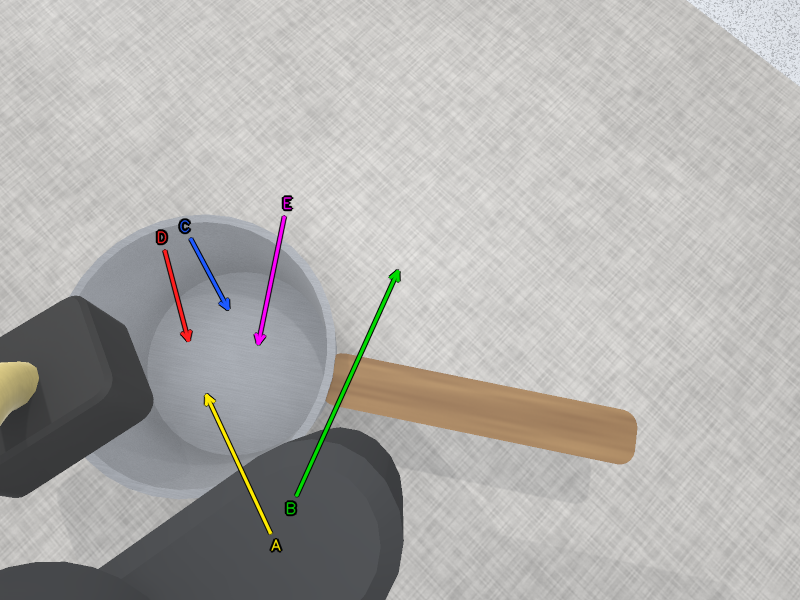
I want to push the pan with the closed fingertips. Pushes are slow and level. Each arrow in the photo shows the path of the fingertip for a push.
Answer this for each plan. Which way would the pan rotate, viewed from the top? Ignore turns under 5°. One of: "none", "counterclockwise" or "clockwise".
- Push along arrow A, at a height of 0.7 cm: clockwise
